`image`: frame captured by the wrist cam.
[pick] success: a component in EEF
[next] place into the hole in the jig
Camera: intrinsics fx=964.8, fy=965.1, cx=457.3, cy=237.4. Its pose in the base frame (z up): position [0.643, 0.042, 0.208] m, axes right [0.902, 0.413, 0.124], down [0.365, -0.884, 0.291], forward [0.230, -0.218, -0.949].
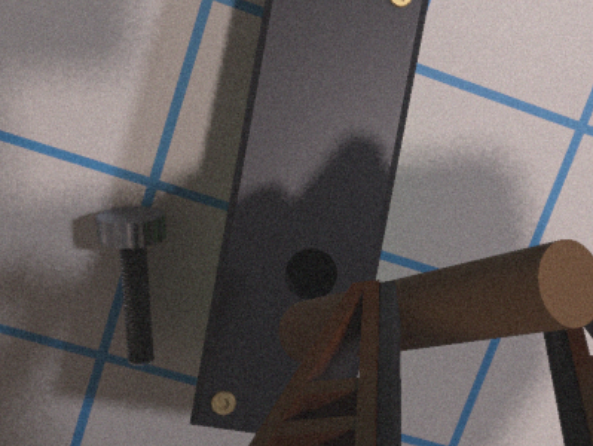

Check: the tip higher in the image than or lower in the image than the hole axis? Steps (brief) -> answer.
Tip at (306, 332), hole at (311, 274)
Gap along the axis ≈ 34.5 mm
Pushed straight in, it lands at (304, 295)
Its miss has a component of 21.5 px down in the image
Scale that way ≈ 5.35 px/mm
Offset = 21.5 / 5.35 = 4.0 mm
Answer: Lower

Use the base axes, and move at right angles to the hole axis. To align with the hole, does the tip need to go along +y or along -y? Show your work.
Move right ≈ 1.3 mm, along [0.92, 0.39, -0.04]
Move down in the image ≈ -4.0 mm, along [0.39, -0.90, 0.19]
y: 1.3 × 0.39 + -4.0 × -0.9 = 4.1 mm
Answer: +y

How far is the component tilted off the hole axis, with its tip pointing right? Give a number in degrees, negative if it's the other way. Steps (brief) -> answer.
Tip at (306, 332)
50 mm back along its center line: (527, 291)
If it were straight, that would be at (312, 431)
The difference has a component of 224.9 px right
At about 9.5 px/mm, that's 224.9 / 9.5 = 23.7 mm
Its tail end leans asin(23.7 / 50) = 28° that way, so its tip points left
Answer: -28

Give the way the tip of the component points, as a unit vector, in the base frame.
[-0.31, -0.57, -0.76]

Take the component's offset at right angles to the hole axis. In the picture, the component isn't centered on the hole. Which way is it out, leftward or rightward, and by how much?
Leftward, 1.3 mm

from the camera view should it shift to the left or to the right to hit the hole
to the right

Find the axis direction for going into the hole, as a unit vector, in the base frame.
[0.04, -0.19, -0.98]

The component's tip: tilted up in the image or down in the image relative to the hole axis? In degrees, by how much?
14° down

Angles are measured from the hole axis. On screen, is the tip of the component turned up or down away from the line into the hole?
down

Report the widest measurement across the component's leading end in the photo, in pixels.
62

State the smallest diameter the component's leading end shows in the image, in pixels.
55

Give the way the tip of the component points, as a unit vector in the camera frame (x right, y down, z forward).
[-0.61, 0.17, 0.78]
